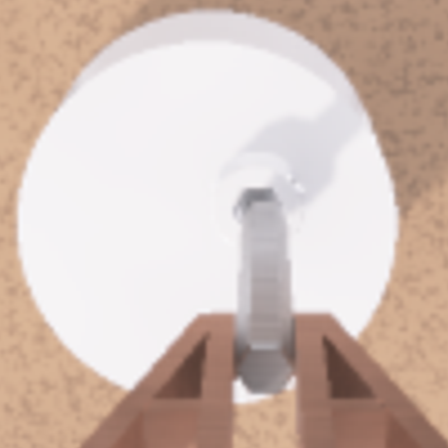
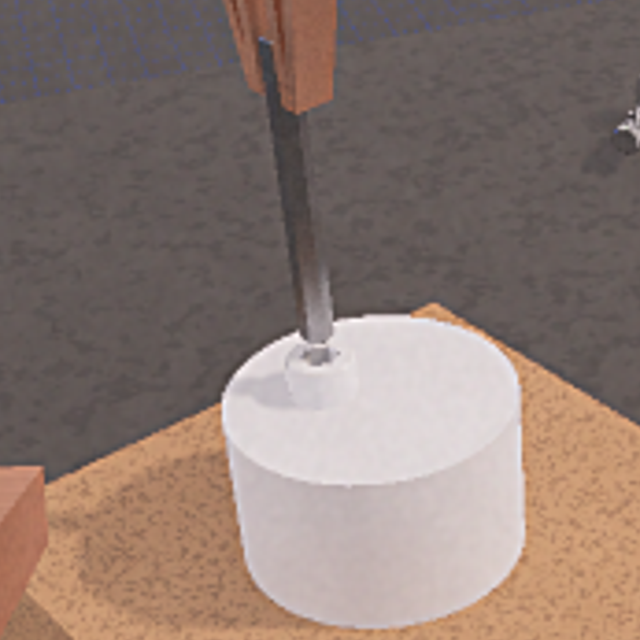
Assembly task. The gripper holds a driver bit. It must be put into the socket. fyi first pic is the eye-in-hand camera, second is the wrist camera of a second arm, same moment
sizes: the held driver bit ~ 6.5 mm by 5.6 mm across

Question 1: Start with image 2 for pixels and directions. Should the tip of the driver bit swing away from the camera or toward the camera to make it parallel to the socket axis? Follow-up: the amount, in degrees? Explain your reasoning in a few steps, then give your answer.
If it were straight, the driver bit would be seen about 58° from end-on
It's seen about 57° from end-on
Its tail end leans 58 - 57 = 1° toward the camera, so its tip points away from the camera
So: toward, 1 deg
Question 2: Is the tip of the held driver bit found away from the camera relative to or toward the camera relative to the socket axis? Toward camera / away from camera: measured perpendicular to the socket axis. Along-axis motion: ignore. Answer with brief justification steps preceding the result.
Image 2: tip at [317, 336], socket at [319, 355]
Image 1: tip at [264, 220], socket at [257, 209]
Let g be the gap along the axis, d the offset away from image 2's camera, and s the offset to the right in image 2
s ≈ 0.0 mm
In image 2 it looks 3.5 mm out along the axis: 0.84 g + 0.54 d = 3.5
In image 1 it looks 0.9 mm across the axis (right is positive): 0.84 d - 0.54 s = 0.9
Solving: g = 3.5 mm, d = 1.1 mm
So: away
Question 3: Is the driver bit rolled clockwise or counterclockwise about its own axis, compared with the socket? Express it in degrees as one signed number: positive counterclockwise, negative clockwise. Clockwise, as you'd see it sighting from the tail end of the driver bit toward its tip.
0
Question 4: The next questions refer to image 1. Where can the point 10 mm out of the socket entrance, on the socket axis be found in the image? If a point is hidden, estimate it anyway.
[258, 229]
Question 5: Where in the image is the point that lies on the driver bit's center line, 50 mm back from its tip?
[264, 337]
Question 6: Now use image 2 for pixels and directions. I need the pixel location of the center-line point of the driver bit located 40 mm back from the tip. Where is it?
[291, 144]
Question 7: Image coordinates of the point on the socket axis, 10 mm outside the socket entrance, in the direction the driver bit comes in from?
[314, 310]
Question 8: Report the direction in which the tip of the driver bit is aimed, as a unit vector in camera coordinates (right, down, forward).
[0.07, 0.78, 0.62]
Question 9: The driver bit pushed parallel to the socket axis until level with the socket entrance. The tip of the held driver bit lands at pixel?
[319, 352]
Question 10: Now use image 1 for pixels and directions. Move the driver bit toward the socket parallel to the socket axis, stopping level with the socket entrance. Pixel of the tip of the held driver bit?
[264, 213]
